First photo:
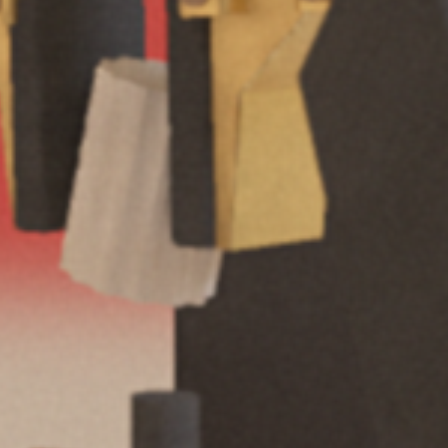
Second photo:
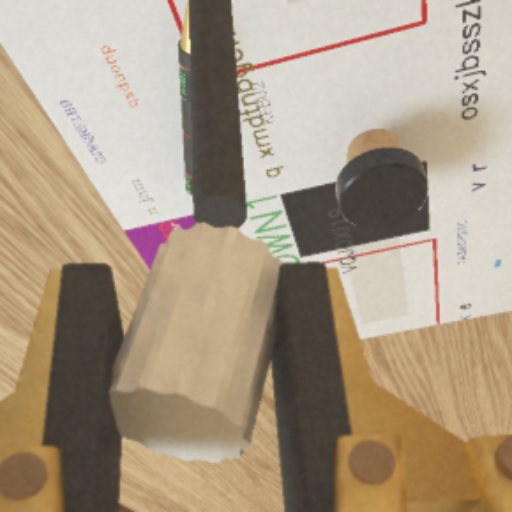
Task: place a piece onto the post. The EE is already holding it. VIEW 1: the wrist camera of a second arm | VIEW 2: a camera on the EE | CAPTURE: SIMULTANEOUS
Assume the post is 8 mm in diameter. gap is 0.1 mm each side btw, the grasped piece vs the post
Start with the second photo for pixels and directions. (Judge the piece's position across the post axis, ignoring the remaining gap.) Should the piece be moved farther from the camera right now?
Yes
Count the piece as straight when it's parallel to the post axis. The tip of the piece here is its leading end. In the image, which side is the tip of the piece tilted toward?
Right
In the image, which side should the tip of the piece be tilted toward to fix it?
Left
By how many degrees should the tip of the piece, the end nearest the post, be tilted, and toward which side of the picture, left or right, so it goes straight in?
16° to the left
